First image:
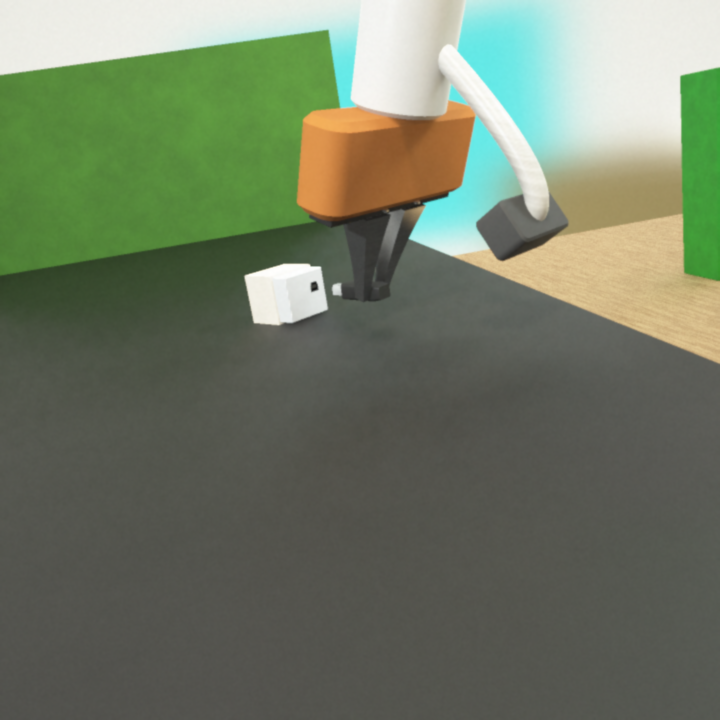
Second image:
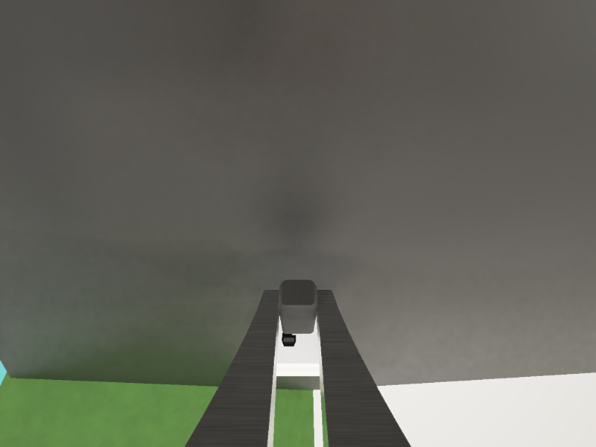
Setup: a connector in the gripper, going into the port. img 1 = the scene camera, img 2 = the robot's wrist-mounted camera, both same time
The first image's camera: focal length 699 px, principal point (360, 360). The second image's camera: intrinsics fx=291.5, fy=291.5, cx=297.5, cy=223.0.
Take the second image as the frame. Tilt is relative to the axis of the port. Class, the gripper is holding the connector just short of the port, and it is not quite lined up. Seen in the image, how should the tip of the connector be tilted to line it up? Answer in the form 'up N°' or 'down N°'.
up 1.7°
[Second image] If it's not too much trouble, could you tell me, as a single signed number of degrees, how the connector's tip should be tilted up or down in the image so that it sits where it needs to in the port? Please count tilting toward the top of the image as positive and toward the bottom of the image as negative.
+1.7°
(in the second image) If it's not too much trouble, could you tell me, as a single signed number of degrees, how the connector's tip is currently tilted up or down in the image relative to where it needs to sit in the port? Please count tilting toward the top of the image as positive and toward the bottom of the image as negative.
-1.7°
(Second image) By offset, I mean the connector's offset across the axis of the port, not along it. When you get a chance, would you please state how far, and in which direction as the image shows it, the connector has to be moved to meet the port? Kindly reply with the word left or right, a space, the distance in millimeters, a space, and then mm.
left 5 mm
